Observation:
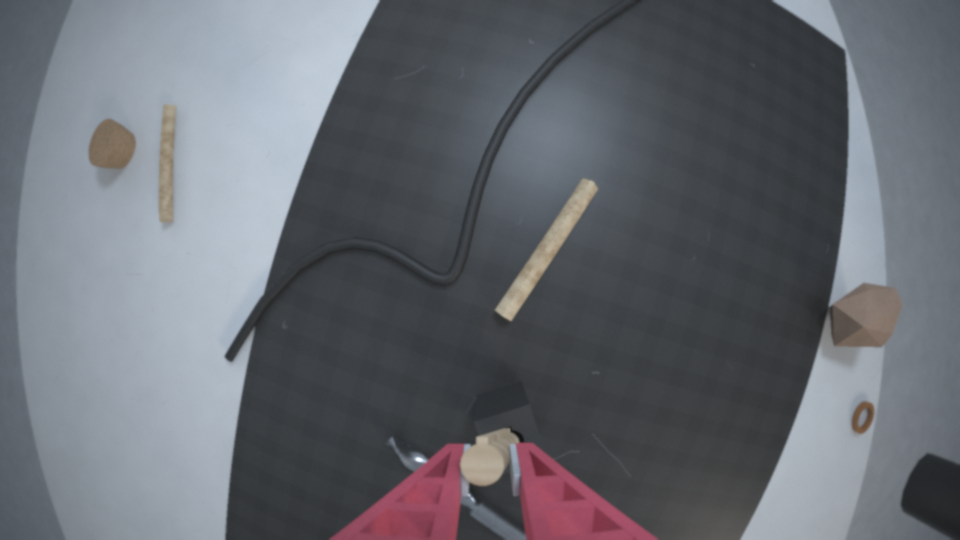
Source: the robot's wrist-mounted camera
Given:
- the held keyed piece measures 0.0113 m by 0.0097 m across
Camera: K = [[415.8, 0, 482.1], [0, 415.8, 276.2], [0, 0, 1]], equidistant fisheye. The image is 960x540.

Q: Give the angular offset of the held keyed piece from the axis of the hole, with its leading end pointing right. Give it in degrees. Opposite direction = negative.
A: 4

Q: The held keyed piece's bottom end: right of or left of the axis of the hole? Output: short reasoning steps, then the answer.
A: Leading end at (507, 443), hole at (511, 441)
Gap along the axis ≈ 5.4 mm
Pushed straight in, it lands at (506, 438)
Its miss has a component of 4.5 px left
Scale that way ≈ 2.36 px/mm
Offset = 4.5 / 2.36 = 1.9 mm
Final answer: Left

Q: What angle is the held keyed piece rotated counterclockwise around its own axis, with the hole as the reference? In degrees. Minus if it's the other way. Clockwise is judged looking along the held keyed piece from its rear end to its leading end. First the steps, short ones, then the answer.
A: Across its leading end, its midline runs from (507, 456) to (507, 430)
Matched to the hole, that would run from (511, 456) to (503, 430)
So it's rolled about 17° clockwise
Final answer: -17

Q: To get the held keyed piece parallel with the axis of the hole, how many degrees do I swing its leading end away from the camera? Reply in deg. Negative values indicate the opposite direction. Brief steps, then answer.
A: Leading end at (507, 443)
50 mm back along its center line: (495, 453)
If it were straight, that would be at (514, 503)
The difference has a component of 47.8 px closer to the camera
At about 2.89 px/mm, that's 47.8 / 2.89 = 16.5 mm
Its rear end leans asin(16.5 / 50) = 19° that way, so its leading end points farther from the camera
Final answer: -19

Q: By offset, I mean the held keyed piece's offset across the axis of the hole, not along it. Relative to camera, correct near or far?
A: Far
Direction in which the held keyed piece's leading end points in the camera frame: [0.13, 0.33, 0.93]
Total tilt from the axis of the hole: 20 degrees
